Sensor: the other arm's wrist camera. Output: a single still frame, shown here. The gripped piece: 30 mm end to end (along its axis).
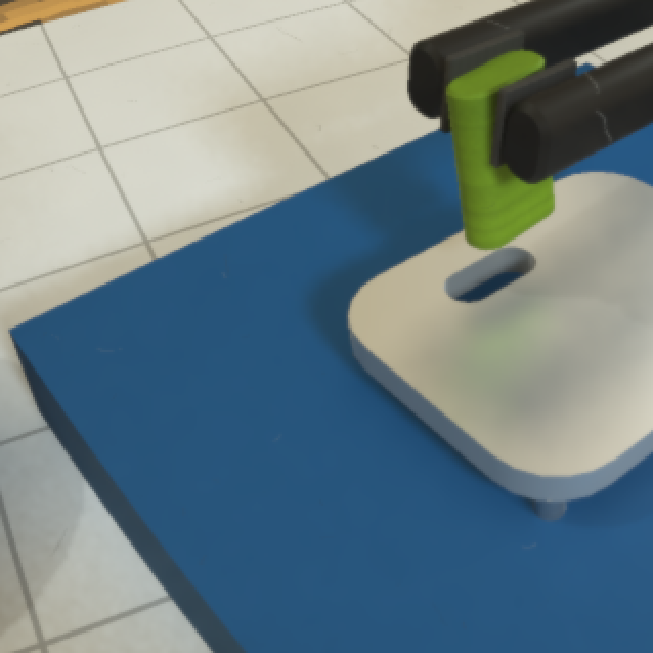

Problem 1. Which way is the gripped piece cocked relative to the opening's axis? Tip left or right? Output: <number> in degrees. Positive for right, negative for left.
+6
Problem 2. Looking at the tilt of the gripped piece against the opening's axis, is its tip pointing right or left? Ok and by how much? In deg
right, 6°
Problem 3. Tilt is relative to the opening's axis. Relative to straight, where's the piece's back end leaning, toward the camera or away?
It's leaning away from the camera.
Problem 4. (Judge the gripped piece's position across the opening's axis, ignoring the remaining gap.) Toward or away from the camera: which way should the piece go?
Toward the camera
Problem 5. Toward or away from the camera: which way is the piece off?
Away from the camera
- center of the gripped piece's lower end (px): x=511, y=224
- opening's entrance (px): x=490, y=273
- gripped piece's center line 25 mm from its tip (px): x=498, y=97
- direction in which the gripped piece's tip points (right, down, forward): [0.13, 0.82, 0.55]
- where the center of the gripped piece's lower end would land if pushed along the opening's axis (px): x=509, y=263
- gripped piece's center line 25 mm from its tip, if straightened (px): x=514, y=99
